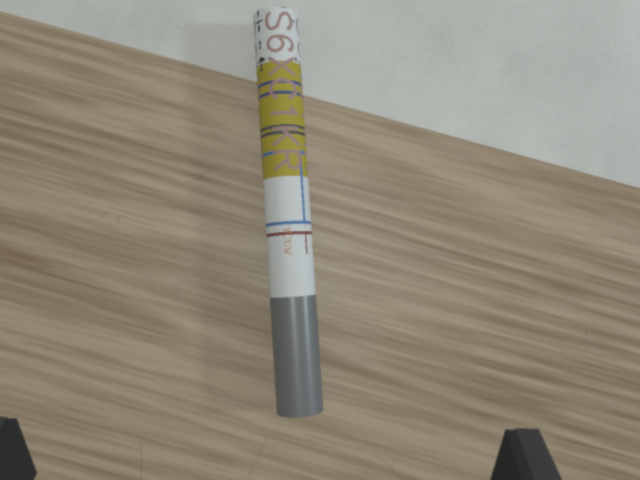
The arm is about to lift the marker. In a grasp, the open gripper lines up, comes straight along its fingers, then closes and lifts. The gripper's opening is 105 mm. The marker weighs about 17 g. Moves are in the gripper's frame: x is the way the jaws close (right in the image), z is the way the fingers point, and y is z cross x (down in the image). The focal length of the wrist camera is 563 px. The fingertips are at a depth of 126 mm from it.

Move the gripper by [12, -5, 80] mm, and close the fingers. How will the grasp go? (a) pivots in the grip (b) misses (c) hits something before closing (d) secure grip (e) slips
d

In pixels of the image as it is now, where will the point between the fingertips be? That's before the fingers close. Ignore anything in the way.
[318, 243]

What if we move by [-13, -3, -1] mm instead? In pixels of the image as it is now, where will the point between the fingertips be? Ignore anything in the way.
[205, 444]

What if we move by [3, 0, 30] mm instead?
[286, 357]

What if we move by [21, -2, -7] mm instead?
[359, 474]
